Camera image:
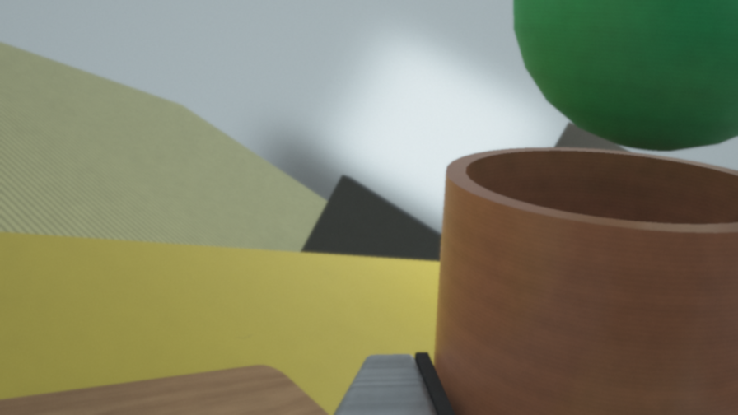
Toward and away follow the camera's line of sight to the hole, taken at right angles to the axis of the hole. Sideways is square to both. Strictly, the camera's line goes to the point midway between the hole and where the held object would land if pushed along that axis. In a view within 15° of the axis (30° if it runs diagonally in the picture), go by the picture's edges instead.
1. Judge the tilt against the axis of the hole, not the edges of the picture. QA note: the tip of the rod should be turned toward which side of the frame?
Right
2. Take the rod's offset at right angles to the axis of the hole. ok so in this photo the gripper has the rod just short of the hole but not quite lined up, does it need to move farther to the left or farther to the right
farther to the left
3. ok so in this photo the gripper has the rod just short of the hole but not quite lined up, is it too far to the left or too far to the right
too far to the right
